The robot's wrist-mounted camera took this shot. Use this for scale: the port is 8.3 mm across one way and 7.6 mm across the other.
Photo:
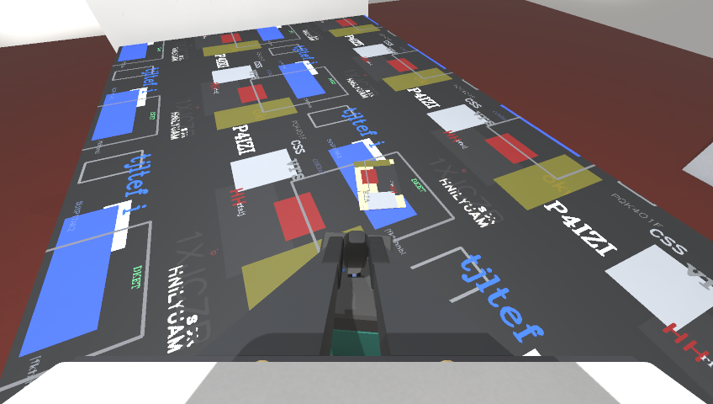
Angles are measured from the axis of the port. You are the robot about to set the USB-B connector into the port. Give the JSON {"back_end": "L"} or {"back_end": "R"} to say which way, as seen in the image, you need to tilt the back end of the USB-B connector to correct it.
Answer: {"back_end": "L"}
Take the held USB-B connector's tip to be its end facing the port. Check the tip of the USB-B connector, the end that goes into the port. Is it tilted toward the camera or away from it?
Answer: Away from it
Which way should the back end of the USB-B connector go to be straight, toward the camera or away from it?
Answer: Away from the camera, by 7°.
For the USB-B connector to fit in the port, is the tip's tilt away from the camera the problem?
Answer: Yes
